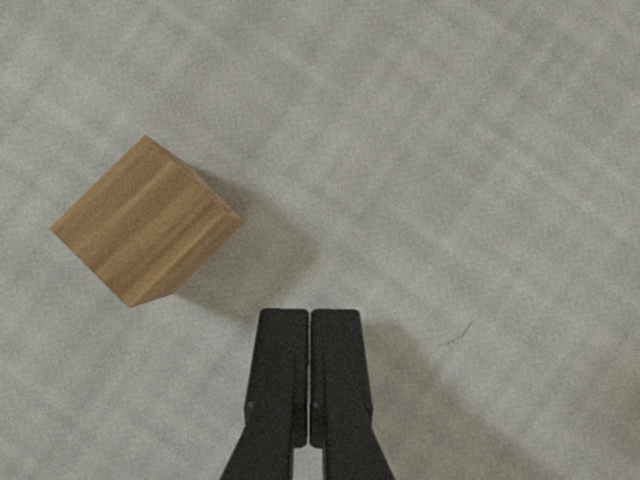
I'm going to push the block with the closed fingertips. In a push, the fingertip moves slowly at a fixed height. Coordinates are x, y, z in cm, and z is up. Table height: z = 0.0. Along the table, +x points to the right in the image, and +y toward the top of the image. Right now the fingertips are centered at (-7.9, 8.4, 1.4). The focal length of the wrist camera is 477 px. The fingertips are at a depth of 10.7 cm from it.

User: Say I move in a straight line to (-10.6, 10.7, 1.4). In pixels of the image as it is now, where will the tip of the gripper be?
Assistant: (189, 222)

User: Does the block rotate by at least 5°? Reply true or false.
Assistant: true
